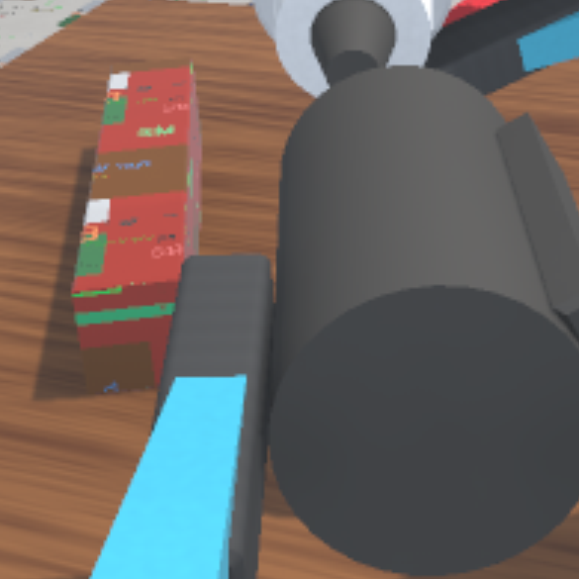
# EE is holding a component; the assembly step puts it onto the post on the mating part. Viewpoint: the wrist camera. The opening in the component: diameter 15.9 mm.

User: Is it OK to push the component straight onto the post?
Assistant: No. Tilt the component's back end 5.6 degrees away from the camera, pivoting on its leading end. Move the component 3.4 mm left and 2.9 mm toward the camera. Then push it straight on.
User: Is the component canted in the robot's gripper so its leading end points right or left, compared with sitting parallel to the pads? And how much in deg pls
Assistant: left, 2.2 degrees
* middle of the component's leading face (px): (399, 176)
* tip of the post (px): (353, 74)
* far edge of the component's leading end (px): (403, 283)
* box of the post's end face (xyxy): [326, 50, 380, 99]
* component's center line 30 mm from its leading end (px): (430, 394)
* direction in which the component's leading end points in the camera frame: [-0.05, -0.31, 0.95]
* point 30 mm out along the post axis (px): (355, 280)
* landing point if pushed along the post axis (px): (395, 104)
